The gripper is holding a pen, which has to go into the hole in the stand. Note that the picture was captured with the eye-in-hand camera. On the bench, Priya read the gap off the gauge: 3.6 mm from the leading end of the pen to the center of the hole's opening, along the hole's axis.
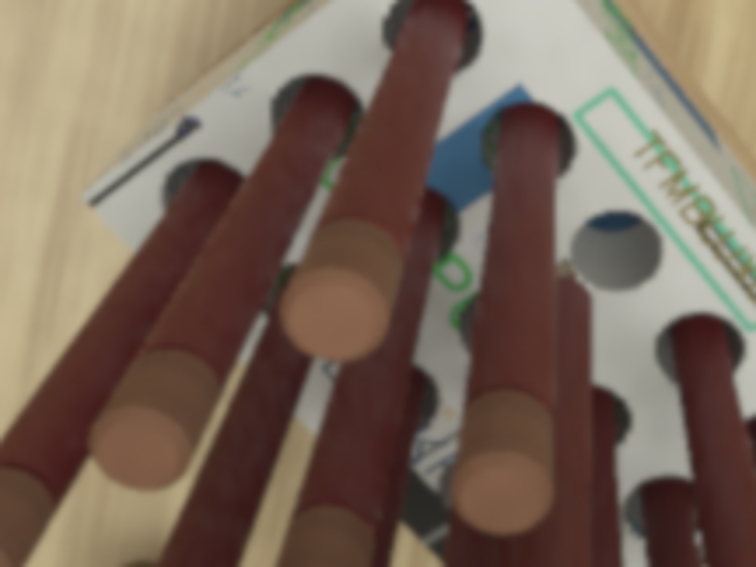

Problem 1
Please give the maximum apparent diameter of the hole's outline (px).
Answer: 93 px
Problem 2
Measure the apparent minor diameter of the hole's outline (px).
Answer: 82 px
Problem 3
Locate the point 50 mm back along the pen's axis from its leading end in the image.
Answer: (551, 458)
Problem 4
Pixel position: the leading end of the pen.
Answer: (565, 260)
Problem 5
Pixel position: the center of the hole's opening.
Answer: (616, 252)
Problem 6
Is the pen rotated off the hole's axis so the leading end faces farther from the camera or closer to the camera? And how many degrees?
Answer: Farther, 2°
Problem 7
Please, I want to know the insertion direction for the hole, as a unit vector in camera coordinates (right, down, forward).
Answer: [0.02, -0.33, 0.94]
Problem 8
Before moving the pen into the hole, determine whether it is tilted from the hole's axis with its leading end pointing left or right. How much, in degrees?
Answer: Right, 2°
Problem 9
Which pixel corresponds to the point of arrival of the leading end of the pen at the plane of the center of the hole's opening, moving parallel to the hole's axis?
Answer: (565, 249)
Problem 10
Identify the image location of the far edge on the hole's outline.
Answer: (618, 293)
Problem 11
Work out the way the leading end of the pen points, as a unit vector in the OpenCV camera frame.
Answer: [0.05, -0.31, 0.95]
